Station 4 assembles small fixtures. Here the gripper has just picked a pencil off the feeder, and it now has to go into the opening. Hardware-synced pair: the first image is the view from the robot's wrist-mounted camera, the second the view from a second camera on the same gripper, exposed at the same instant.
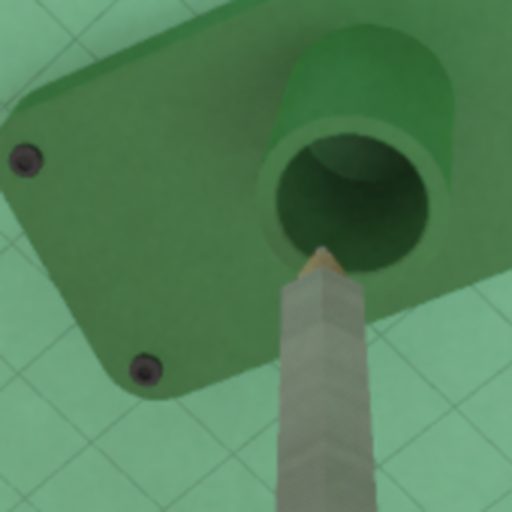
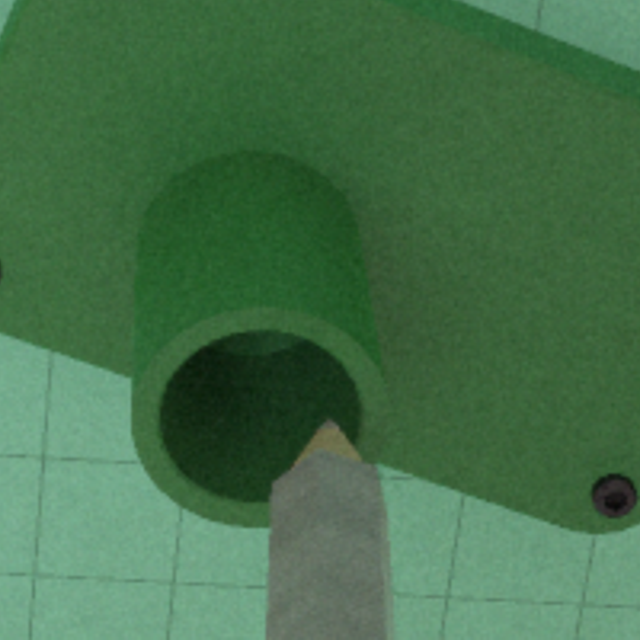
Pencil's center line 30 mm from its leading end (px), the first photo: (325, 439)
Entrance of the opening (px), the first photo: (351, 205)
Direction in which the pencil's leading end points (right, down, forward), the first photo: [0.02, -0.25, 0.97]
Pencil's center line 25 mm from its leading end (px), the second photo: (331, 630)

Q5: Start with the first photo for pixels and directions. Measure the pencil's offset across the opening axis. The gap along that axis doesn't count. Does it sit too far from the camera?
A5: Yes.

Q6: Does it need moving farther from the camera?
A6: No.
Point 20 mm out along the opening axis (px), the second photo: (273, 598)
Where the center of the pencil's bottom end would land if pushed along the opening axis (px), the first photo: (323, 242)
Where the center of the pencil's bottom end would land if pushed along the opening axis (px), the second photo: (327, 412)
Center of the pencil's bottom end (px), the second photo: (329, 425)
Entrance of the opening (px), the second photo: (260, 420)
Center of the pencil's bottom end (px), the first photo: (322, 250)
